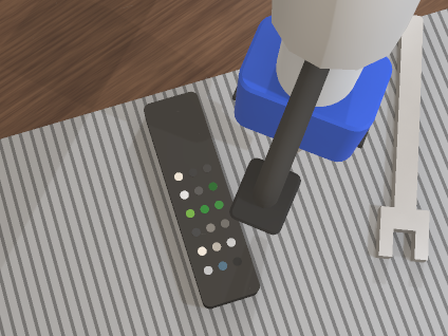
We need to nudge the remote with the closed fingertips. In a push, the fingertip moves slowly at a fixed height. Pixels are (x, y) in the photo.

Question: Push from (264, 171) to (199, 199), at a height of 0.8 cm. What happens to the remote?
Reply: It slides along with almost no turn.
